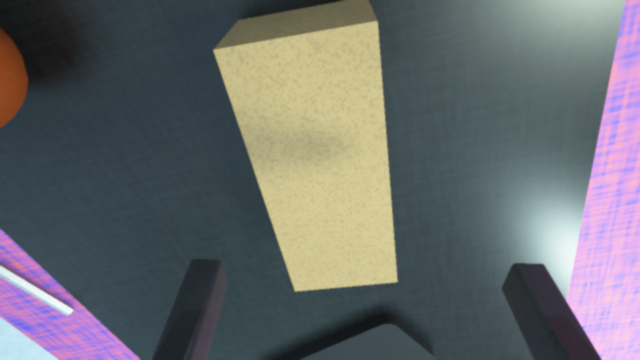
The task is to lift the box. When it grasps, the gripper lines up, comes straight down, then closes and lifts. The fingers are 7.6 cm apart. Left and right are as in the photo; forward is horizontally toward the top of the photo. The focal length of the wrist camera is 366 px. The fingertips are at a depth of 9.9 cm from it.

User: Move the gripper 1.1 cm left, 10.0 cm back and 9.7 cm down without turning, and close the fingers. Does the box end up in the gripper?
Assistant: No.

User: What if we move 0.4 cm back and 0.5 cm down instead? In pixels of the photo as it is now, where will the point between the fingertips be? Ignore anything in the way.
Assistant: (362, 270)

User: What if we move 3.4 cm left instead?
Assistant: (239, 272)

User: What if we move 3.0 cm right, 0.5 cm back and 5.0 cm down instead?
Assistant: (432, 180)

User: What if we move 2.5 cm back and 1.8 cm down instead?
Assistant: (355, 279)
